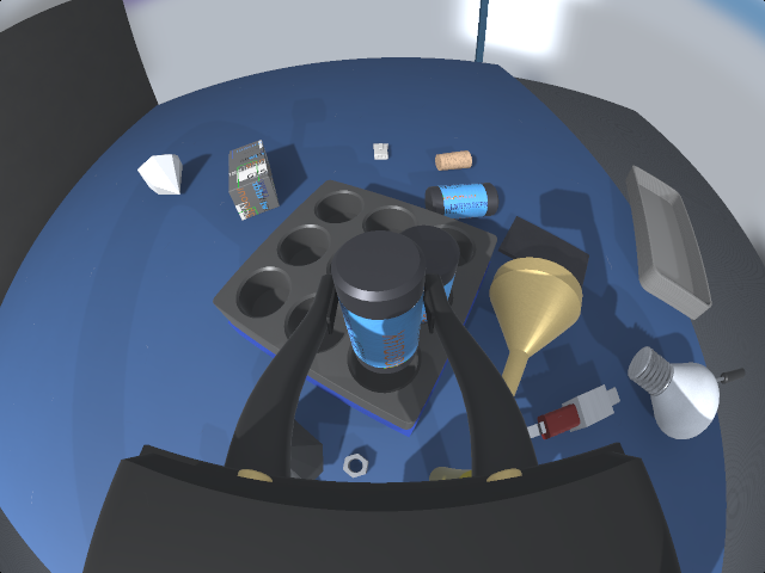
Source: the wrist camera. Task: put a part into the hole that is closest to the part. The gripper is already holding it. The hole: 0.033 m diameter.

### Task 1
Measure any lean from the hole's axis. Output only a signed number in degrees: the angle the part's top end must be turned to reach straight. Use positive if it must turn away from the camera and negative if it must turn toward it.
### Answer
-4
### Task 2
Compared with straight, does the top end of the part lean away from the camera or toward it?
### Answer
away
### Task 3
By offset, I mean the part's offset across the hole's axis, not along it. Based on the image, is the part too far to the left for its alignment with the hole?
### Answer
No
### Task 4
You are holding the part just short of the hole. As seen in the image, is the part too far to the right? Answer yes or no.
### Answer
Yes
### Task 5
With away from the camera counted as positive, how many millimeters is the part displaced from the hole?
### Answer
4 mm
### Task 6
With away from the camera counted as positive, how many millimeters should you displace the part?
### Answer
-4 mm
